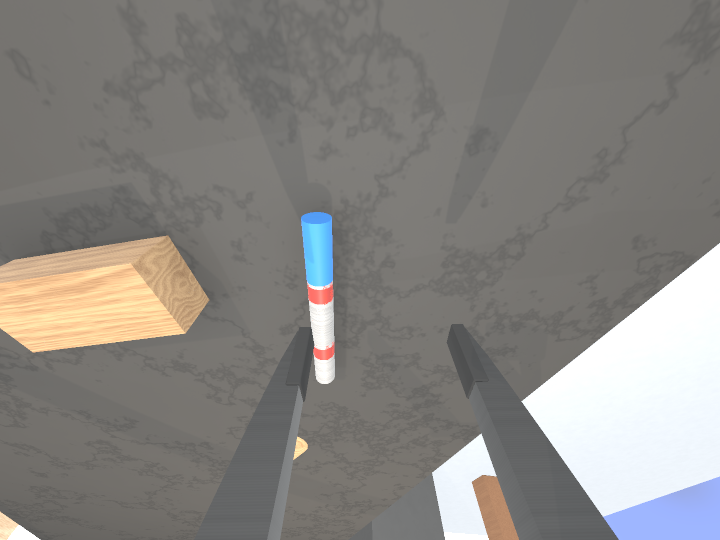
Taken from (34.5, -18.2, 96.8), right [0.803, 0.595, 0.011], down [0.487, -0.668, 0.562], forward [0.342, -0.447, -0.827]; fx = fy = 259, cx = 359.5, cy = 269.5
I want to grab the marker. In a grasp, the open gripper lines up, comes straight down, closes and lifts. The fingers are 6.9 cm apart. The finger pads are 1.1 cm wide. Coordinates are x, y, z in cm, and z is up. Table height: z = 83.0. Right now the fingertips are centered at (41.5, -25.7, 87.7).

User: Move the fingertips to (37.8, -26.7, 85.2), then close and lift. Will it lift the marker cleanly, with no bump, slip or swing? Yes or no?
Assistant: No
